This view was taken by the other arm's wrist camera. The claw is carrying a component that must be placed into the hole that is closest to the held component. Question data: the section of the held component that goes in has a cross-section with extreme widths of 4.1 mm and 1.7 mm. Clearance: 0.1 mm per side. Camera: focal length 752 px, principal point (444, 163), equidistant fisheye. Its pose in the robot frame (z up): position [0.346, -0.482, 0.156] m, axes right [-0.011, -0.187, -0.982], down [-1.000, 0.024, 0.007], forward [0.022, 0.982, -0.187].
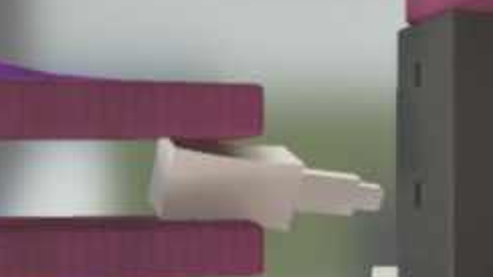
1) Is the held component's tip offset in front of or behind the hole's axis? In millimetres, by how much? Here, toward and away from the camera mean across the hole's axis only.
behind, 2.6 mm

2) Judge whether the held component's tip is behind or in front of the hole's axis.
behind

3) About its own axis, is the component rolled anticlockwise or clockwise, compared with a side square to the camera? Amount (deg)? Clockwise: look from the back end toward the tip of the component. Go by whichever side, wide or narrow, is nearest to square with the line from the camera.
Hard to tell from this view: probably between 30 degrees clockwise and 9 degrees anticlockwise. A closer look or another angle would help.

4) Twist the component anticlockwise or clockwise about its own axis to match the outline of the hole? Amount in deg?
Hard to tell from this view: somewhere between 12 degrees anticlockwise and 52 degrees anticlockwise. A closer look or another angle would help.

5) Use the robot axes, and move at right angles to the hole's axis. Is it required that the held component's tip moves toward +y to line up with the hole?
no

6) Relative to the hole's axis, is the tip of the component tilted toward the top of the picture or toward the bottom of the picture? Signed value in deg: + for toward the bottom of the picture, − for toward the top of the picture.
+6

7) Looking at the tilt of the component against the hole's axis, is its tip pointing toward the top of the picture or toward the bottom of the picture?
down

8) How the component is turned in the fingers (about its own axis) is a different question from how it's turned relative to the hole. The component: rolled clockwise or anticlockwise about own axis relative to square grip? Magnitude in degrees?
Can't tell exactly from this view: somewhere between 26 degrees clockwise and 13 degrees anticlockwise. I'd look again from closer, or from another side.

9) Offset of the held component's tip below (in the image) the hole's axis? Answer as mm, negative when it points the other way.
+0.5

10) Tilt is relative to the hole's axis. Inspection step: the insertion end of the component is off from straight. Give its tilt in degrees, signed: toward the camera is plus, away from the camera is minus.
-10°

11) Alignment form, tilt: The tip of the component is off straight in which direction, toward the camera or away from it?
The tip is off straight by 10° away from the camera.

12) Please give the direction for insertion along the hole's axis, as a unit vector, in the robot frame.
[0.00, 0.28, -0.96]

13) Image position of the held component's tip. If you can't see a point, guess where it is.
(380, 198)

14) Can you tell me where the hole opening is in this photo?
(417, 194)

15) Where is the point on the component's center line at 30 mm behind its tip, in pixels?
(210, 179)

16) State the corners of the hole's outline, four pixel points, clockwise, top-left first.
(415, 181), (420, 182), (420, 207), (415, 207)

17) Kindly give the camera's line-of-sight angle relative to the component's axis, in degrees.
58 degrees

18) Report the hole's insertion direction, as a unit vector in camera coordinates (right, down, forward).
[0.89, 0.00, 0.46]

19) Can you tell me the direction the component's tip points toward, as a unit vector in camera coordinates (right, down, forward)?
[0.79, 0.11, 0.60]

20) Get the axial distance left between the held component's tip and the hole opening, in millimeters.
5.7 mm

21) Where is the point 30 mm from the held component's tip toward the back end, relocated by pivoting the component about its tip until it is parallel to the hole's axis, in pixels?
(201, 201)

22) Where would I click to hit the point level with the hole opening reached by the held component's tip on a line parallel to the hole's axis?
(411, 197)

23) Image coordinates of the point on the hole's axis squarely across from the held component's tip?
(386, 195)
